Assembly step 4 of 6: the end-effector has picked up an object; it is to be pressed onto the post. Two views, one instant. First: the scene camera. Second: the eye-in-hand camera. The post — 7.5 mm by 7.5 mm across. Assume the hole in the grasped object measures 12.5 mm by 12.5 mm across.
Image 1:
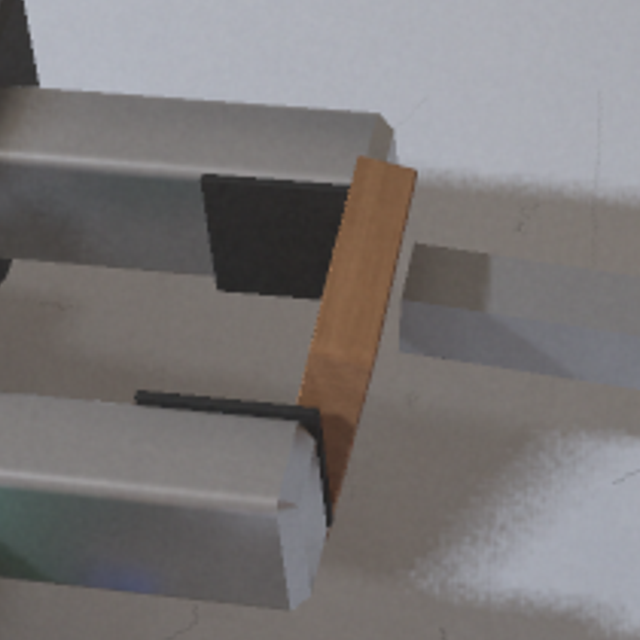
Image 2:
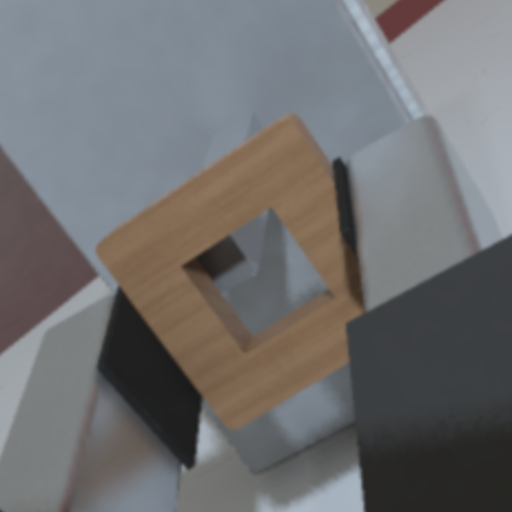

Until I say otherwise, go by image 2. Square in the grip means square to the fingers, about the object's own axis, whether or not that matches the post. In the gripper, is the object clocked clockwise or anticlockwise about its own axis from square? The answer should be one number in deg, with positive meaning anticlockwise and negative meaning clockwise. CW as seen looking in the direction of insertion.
3
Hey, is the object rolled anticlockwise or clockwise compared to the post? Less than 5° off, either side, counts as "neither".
neither
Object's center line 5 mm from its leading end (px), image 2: (259, 279)
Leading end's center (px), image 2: (265, 267)
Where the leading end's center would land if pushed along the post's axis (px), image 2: (266, 259)
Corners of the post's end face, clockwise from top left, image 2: (169, 254), (222, 223), (257, 273), (205, 302)
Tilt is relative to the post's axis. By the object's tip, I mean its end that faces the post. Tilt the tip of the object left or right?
Left
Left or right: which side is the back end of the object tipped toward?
Left
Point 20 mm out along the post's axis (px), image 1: (202, 265)
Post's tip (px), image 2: (213, 263)
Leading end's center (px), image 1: (372, 356)
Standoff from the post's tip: 2.2 mm
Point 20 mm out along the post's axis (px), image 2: (192, 342)
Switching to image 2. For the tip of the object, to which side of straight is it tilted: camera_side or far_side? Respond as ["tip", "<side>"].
["tip", "far_side"]
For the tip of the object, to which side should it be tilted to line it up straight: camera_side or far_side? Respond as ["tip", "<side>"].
["tip", "camera_side"]
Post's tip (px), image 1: (406, 297)
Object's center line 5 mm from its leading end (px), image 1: (321, 343)
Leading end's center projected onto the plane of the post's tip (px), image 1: (395, 359)
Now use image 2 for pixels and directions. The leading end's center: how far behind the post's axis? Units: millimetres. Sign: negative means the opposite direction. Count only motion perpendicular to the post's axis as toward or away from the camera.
-2.0
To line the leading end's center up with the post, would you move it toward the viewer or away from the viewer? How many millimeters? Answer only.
Away, 2.0 mm
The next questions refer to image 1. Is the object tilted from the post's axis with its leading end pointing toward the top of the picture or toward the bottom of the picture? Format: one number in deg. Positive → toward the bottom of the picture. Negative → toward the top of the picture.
5
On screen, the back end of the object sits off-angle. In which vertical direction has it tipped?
Up
